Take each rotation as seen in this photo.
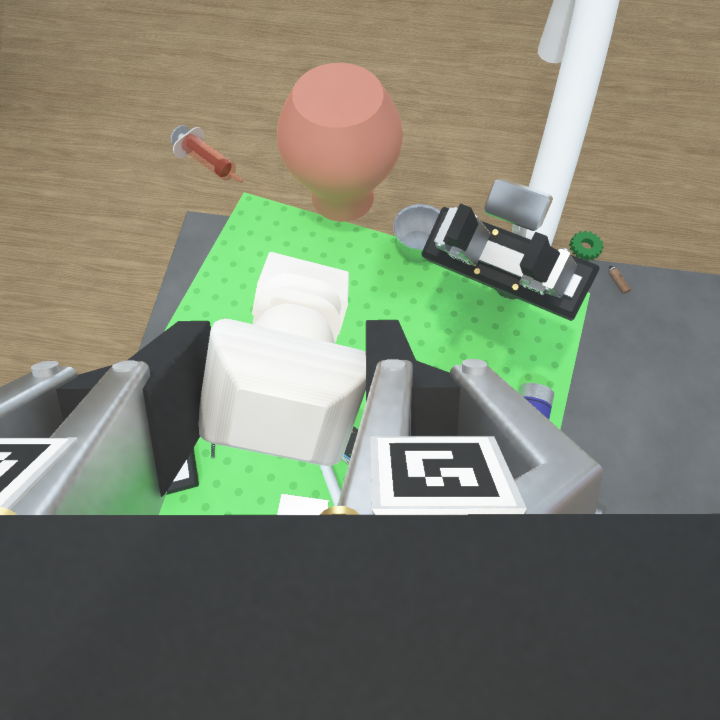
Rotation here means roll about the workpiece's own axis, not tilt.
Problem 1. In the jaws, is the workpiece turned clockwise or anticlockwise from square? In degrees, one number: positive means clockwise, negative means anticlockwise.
16
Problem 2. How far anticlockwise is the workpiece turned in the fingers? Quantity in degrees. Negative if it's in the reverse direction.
-16
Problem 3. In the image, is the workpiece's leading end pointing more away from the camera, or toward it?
away
